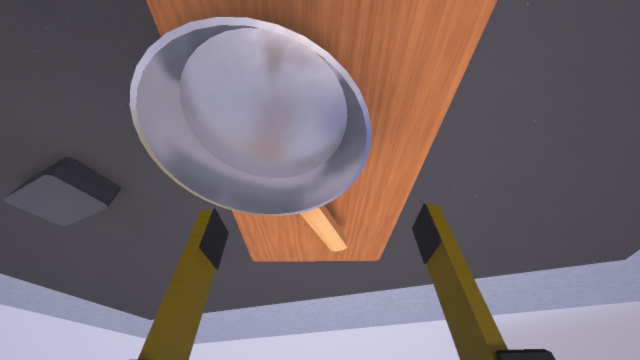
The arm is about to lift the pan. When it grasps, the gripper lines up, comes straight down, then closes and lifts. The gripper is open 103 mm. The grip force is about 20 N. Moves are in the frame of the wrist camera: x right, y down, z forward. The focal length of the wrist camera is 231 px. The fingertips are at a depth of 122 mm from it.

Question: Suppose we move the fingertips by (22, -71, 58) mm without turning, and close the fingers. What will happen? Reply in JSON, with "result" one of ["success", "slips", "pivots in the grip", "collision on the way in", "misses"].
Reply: {"result": "pivots in the grip"}
